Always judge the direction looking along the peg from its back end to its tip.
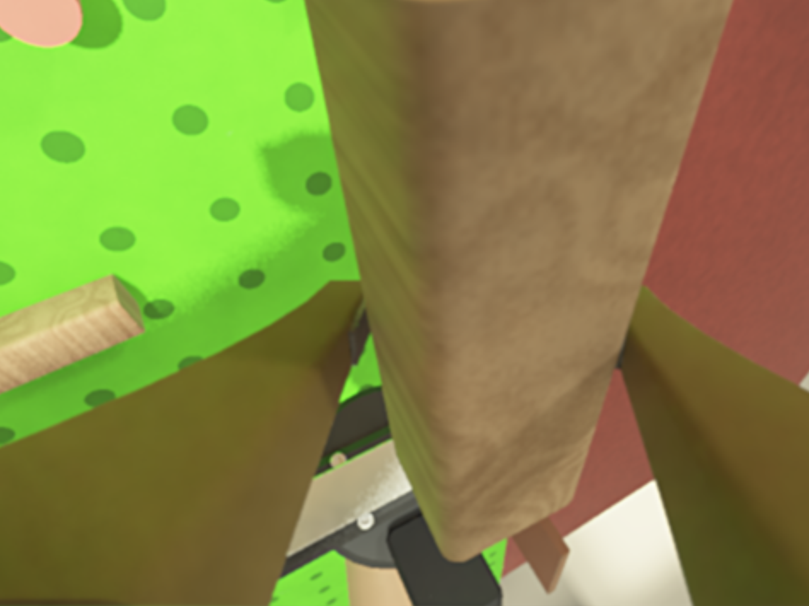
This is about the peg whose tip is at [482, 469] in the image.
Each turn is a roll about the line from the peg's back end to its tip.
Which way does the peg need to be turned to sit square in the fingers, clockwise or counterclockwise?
Clockwise

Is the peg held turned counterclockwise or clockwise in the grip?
Counterclockwise
